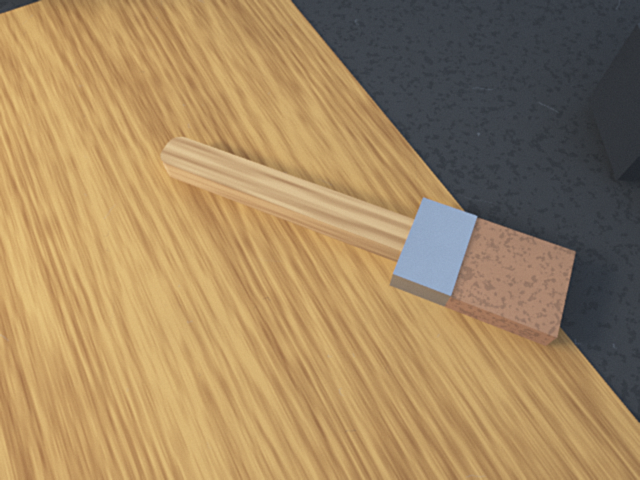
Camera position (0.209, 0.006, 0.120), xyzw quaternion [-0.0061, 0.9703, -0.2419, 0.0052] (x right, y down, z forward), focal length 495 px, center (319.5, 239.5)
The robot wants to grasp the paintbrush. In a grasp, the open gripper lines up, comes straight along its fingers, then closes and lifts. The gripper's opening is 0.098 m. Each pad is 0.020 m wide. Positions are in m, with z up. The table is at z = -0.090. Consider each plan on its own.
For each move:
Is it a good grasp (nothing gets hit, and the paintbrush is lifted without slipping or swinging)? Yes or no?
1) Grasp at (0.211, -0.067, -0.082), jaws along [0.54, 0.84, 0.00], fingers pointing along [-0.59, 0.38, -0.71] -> No
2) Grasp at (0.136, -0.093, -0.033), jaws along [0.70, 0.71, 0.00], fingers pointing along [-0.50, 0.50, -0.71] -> No
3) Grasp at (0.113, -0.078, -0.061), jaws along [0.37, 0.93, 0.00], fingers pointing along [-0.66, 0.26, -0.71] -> No
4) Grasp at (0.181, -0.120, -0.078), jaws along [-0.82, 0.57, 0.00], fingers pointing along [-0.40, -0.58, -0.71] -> No
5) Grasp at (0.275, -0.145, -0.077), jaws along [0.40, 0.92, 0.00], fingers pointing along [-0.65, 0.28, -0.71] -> Yes
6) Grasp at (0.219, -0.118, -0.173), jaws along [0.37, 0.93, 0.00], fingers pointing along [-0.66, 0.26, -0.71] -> No
